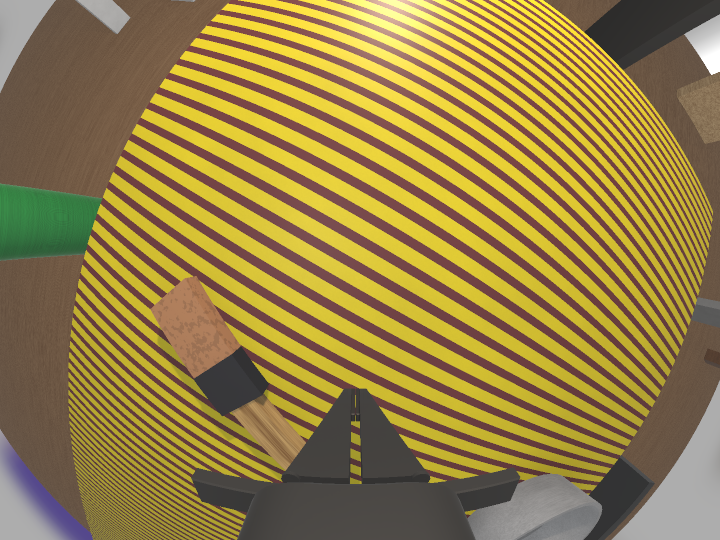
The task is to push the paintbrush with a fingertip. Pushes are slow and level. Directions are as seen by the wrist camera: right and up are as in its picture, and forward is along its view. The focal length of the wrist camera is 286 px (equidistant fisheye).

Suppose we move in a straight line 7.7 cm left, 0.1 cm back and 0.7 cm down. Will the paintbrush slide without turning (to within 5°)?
No
